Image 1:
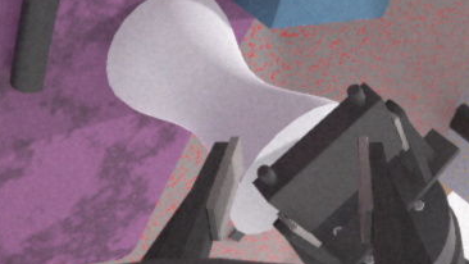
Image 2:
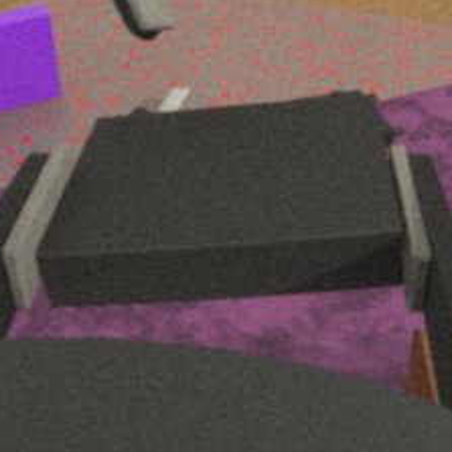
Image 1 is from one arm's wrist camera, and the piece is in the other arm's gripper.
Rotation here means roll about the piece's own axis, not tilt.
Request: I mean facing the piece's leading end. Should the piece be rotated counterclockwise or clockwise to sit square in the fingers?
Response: counterclockwise

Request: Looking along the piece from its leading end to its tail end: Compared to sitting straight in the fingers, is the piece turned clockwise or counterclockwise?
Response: clockwise
